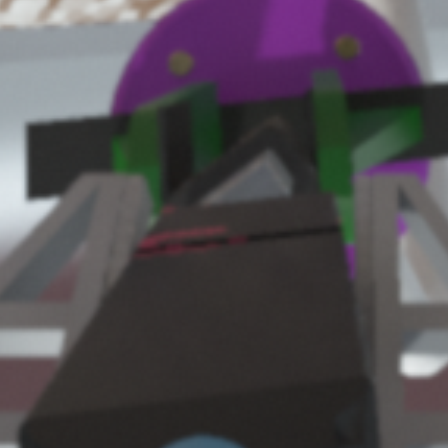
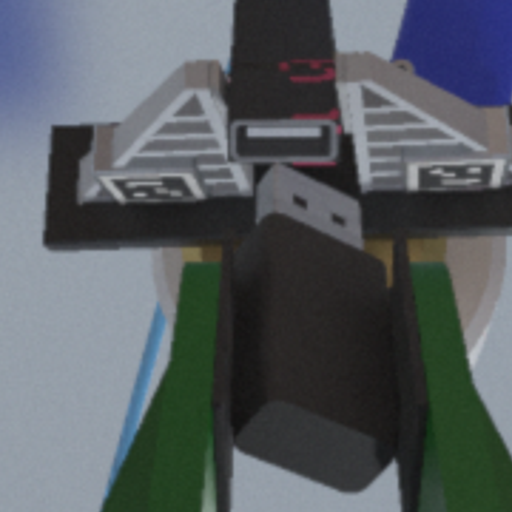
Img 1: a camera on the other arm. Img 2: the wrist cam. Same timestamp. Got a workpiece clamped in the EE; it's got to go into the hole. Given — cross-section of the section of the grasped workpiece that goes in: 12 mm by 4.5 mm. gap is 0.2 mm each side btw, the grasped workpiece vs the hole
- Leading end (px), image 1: (228,215)
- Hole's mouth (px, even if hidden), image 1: (251,244)
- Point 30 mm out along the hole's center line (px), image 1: (263,179)
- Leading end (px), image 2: (308,193)
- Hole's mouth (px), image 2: (283,141)
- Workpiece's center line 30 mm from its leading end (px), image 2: (313,382)
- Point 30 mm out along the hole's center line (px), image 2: (286,288)
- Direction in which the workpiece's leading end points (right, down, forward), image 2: [0.00, -0.55, 0.84]
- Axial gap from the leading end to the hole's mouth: 12 mm
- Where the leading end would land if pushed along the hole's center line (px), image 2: (305,140)
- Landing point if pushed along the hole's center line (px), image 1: (217,247)
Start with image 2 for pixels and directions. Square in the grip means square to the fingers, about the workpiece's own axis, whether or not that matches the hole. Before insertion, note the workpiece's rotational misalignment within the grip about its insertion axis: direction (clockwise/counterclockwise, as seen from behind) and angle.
Clockwise, 31°
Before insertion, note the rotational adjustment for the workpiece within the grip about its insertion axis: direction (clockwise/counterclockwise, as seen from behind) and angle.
Counterclockwise, 31°
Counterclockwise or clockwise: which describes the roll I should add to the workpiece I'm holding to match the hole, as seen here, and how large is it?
Counterclockwise, 31°.
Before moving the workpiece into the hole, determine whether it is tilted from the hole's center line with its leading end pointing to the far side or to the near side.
Near side
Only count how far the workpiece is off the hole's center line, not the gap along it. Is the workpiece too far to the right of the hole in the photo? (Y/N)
Y
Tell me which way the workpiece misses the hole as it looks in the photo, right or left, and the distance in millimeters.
Right, 3 millimeters
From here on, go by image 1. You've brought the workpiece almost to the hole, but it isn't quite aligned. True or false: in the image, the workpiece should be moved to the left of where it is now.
False
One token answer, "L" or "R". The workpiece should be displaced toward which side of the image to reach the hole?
R
